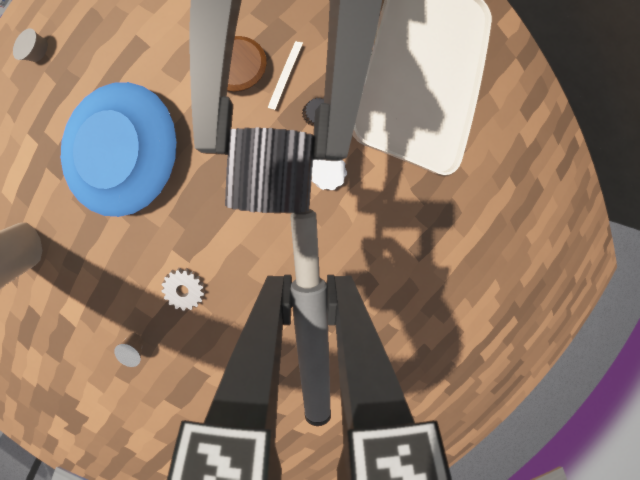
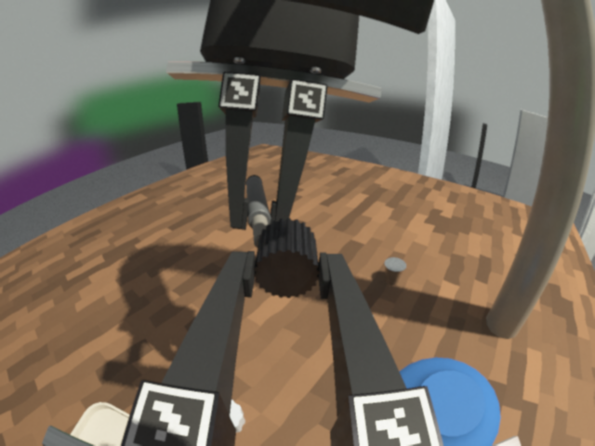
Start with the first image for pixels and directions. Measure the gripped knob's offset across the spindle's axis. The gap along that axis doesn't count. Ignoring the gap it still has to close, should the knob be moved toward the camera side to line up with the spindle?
No
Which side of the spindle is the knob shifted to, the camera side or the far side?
The camera side, 1 mm.
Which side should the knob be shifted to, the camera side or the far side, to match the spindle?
The far side, 1 mm.
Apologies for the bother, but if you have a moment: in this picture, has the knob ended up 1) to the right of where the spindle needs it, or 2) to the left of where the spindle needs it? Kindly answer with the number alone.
2
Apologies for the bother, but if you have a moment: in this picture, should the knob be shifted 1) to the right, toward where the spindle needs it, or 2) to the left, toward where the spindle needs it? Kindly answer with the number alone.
1
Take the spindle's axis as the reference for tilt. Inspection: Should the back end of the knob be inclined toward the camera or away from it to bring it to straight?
The back end should be inclined 8.9° toward the camera.
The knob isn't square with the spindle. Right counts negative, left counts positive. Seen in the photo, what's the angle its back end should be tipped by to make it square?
8.8°
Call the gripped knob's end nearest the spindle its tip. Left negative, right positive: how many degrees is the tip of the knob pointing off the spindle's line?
-8.8°
